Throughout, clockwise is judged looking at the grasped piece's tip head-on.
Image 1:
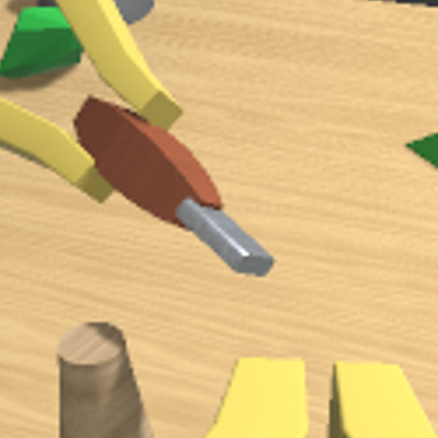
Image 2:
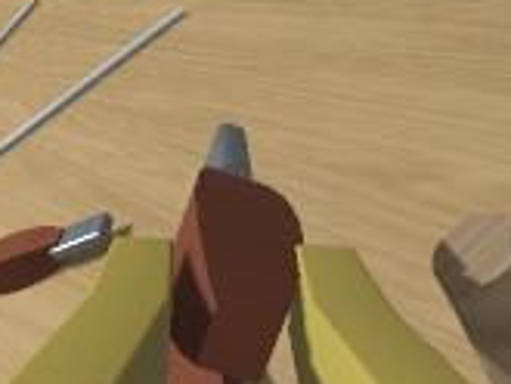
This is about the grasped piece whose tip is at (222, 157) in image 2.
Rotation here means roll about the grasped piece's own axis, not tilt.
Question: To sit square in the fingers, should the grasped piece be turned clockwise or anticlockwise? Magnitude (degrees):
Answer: Clockwise, 15°
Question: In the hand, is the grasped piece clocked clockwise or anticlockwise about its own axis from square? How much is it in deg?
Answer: Anticlockwise, 15°
